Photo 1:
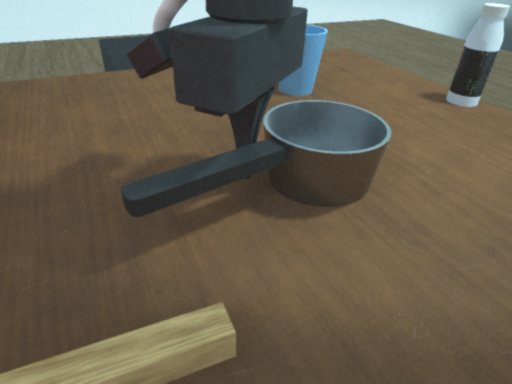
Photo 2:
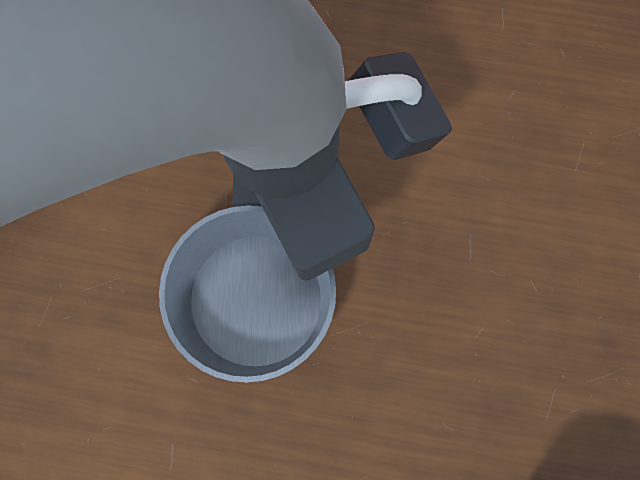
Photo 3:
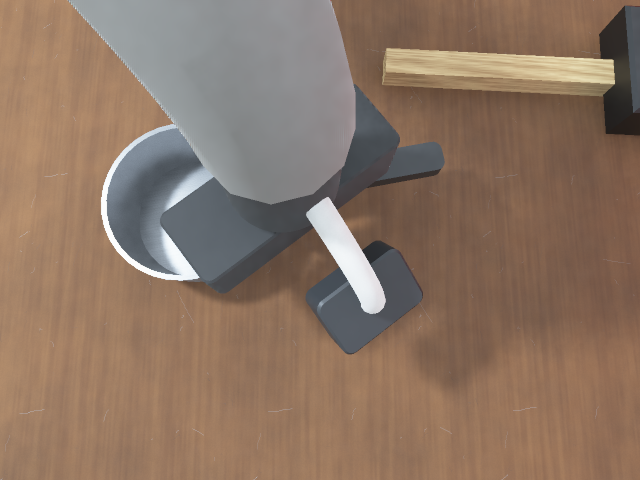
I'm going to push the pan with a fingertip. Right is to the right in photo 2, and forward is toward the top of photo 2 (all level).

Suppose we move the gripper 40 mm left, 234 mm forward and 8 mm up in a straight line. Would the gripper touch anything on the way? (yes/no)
yes
